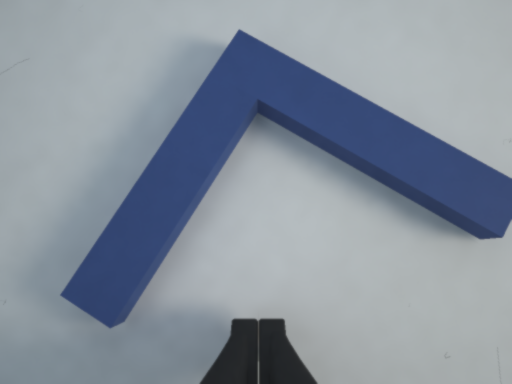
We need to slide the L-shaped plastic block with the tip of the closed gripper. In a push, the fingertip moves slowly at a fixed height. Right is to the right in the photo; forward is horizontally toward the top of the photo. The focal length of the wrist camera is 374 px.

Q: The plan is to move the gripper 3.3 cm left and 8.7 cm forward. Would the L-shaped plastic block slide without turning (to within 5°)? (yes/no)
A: no

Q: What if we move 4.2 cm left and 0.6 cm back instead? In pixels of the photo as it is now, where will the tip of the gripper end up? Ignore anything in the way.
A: (111, 359)

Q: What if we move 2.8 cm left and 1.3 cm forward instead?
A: (162, 290)
